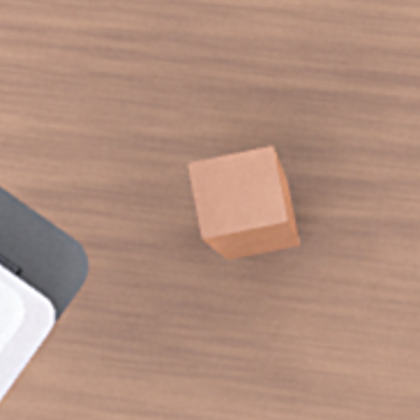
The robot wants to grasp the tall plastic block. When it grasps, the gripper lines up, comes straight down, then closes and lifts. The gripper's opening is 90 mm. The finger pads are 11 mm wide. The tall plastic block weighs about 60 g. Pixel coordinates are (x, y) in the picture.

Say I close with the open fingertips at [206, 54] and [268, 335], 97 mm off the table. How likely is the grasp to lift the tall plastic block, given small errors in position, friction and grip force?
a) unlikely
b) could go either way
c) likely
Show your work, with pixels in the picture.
Way in: clear.
The fingers overlap it by 8 mm from their tips.
Width at the pads: 23 mm
Once gripped, the pads press on it head-on.
Weight: about 60 g
Center of mass: [248, 207], 1 mm horizontally from the middle of where it's gripped
The pads can hold that.
Answer: c
